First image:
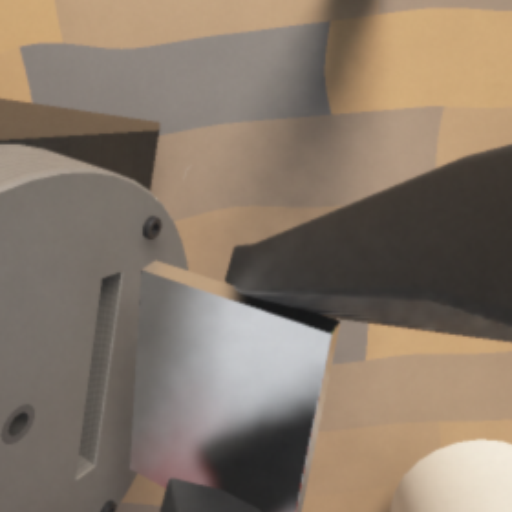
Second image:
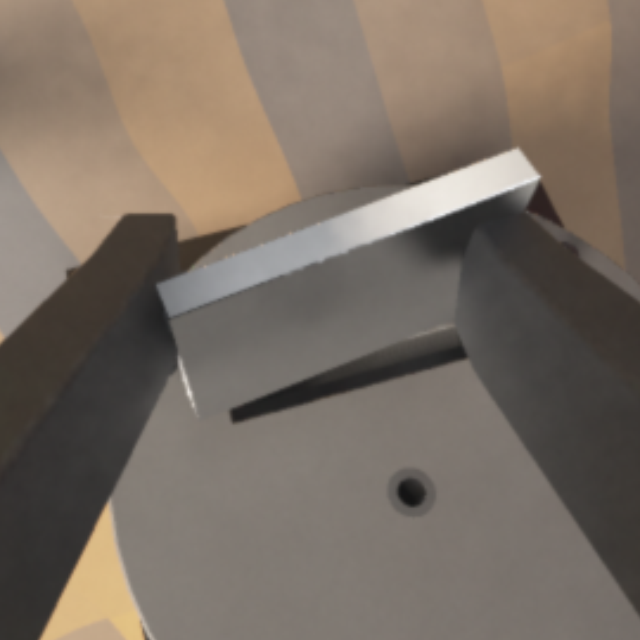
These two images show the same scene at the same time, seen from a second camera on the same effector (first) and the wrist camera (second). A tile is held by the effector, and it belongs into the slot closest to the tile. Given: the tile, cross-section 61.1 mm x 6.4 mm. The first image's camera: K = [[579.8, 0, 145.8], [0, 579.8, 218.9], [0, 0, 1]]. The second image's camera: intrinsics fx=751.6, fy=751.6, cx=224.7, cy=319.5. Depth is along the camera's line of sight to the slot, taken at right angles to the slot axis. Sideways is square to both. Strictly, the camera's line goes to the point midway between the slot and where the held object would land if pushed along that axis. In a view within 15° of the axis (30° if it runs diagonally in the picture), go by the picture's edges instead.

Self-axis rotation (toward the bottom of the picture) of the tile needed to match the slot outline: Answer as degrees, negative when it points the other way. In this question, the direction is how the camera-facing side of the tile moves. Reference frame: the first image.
-6
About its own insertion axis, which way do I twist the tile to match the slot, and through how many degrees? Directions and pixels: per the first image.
Clockwise, through 6 degrees.
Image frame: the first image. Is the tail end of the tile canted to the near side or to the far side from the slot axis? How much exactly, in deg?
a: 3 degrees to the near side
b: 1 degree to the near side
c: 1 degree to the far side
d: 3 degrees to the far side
d
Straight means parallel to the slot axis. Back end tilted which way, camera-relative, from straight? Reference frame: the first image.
Away from the camera.
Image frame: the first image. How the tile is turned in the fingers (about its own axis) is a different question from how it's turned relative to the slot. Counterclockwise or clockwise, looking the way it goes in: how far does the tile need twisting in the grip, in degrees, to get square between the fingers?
clockwise, 23 degrees
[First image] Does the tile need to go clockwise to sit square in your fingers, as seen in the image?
Yes
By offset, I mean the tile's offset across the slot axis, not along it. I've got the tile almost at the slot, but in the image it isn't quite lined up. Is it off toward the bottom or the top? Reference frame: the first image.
top
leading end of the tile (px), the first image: [141, 370]
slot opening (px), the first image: [98, 379]
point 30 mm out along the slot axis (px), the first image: [188, 434]
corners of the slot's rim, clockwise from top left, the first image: [103, 279], [122, 272], [95, 465], [76, 479]
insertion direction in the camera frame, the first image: [-0.78, -0.29, 0.55]
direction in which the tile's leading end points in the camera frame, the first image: [-0.84, -0.24, 0.49]
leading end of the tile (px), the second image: [332, 352]
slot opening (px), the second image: [365, 367]
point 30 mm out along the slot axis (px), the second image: [392, 315]
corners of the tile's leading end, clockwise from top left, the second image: [188, 394], [457, 287], [473, 312], [199, 422]
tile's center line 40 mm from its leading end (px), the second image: [348, 248]
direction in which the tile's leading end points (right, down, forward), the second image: [0.07, 0.45, 0.89]
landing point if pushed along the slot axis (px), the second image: [325, 371]
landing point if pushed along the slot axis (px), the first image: [106, 350]
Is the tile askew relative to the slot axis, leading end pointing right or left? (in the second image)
right
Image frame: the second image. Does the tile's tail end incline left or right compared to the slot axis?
left
